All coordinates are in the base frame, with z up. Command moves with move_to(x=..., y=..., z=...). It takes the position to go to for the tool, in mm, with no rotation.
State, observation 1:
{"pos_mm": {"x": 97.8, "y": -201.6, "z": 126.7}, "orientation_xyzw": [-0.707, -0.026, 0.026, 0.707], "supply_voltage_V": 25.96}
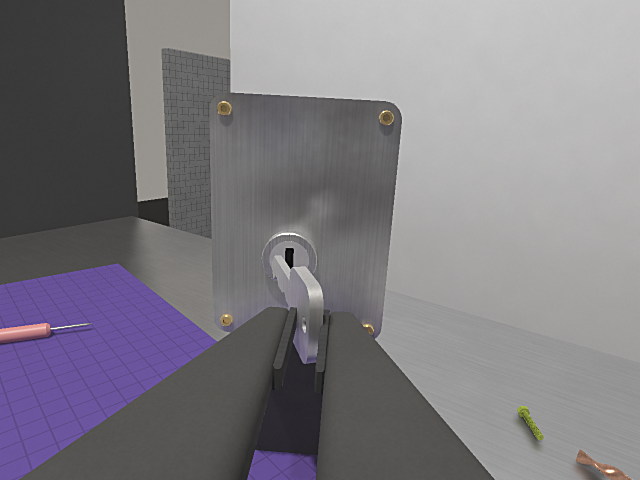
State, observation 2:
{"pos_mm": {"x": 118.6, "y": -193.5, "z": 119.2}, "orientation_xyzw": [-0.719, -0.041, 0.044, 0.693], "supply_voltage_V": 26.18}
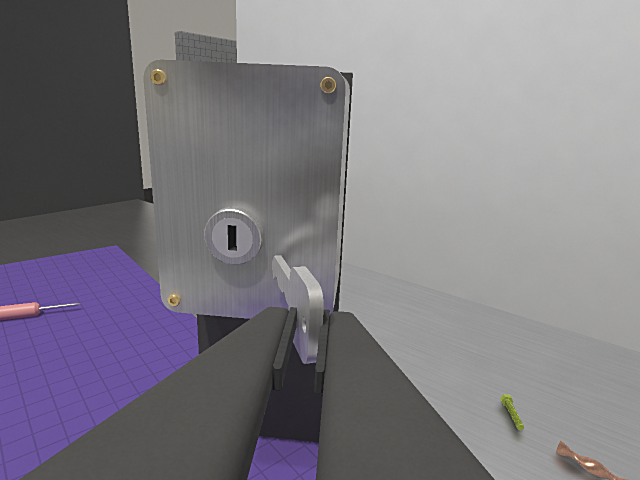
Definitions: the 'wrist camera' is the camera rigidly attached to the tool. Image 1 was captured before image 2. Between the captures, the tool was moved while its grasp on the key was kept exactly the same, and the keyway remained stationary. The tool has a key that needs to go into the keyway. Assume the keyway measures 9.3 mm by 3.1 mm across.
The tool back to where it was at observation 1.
move_to(x=97.8, y=-201.6, z=126.7)
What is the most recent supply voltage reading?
26.18 V
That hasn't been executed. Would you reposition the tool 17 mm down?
move_to(x=118.6, y=-193.5, z=102.2)
